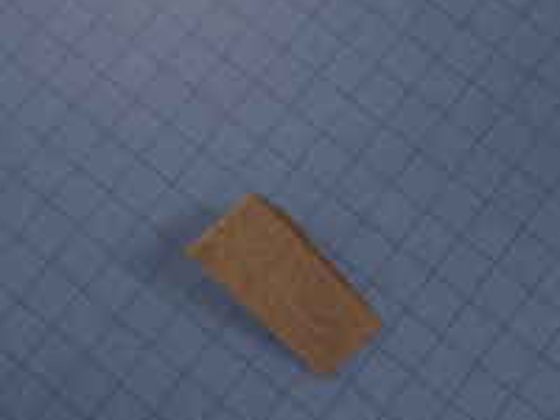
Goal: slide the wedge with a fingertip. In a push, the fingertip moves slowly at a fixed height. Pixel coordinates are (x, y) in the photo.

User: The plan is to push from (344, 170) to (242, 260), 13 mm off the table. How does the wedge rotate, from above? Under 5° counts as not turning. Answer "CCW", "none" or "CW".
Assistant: CCW
